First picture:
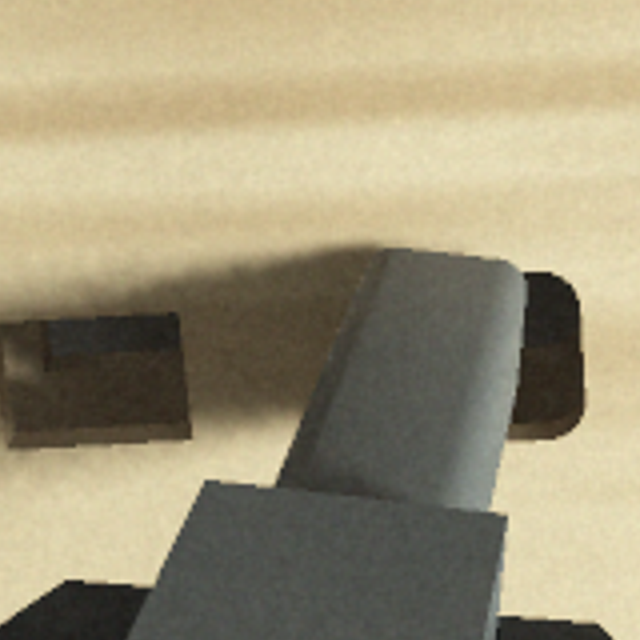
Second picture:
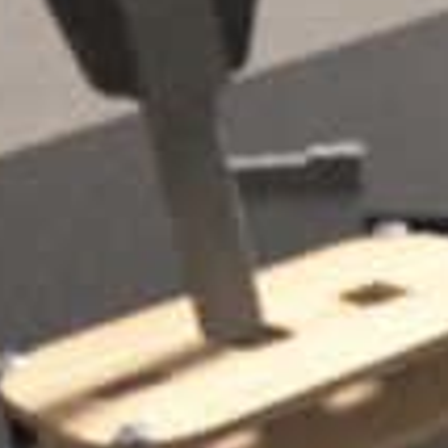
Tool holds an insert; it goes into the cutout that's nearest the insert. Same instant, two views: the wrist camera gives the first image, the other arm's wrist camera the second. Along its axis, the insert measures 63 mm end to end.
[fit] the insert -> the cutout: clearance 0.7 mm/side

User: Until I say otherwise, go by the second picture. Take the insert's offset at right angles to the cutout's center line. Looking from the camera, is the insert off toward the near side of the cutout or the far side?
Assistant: Far side

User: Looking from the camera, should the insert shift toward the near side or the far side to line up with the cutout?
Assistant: Near side

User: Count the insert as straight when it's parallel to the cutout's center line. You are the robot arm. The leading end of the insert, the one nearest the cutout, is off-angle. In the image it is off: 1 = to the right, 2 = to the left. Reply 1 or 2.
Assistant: 1

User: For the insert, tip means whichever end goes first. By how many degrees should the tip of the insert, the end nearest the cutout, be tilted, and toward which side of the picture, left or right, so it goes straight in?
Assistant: 3.9° to the left

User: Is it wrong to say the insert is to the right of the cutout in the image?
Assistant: Yes

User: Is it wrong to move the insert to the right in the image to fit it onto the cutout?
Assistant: No

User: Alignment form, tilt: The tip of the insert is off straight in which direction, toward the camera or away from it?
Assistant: The tip is off straight by 2.2° away from the camera.

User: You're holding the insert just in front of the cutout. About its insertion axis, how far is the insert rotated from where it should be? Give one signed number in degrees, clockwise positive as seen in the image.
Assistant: +8.7°
